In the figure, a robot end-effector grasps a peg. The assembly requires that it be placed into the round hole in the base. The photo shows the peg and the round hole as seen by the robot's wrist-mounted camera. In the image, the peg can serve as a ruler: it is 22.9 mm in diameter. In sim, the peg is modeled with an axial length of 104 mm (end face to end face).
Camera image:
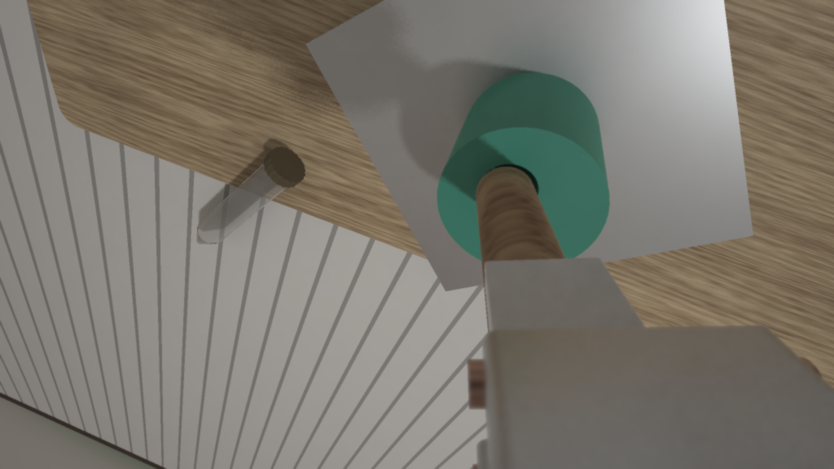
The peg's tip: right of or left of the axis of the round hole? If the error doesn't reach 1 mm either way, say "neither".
left
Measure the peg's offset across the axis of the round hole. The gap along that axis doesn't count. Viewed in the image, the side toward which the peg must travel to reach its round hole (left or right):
Right
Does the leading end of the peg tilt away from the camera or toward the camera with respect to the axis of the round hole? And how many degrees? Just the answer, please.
away, 12.1°
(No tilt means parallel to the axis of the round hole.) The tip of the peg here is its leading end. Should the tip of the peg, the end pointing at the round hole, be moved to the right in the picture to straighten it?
Yes
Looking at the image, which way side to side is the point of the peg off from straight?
Left
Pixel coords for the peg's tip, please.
(504, 194)
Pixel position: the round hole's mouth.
(509, 189)
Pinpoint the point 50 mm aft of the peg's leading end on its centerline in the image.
(519, 253)
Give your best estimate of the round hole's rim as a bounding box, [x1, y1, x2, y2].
[480, 163, 538, 213]
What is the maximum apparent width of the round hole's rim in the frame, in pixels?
58 px
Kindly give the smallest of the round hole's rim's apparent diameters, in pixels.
49 px
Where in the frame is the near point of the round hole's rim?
(514, 164)
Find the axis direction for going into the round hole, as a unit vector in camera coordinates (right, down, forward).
[0.26, -0.59, 0.77]
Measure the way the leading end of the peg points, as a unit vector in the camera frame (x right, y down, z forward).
[0.09, -0.43, 0.90]
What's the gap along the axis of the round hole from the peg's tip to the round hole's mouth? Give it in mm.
4.1 mm
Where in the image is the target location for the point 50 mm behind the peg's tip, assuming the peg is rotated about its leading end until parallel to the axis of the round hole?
(487, 277)
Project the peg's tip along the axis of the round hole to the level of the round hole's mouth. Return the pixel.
(505, 189)
